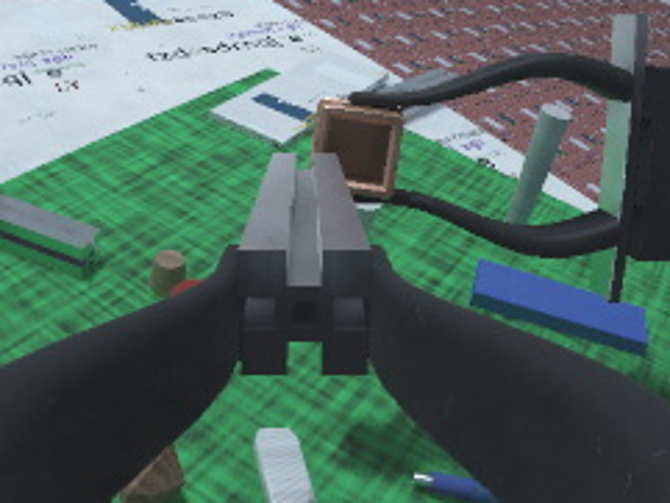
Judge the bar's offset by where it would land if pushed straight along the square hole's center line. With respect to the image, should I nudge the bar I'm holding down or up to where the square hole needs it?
up
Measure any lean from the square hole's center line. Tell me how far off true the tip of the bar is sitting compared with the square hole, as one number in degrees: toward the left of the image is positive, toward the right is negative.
2°
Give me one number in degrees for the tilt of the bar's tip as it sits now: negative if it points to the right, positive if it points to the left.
+2°
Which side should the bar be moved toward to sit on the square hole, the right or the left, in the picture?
right
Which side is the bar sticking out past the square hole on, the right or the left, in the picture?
left
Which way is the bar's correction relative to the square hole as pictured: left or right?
Right
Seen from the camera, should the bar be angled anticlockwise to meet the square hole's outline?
No
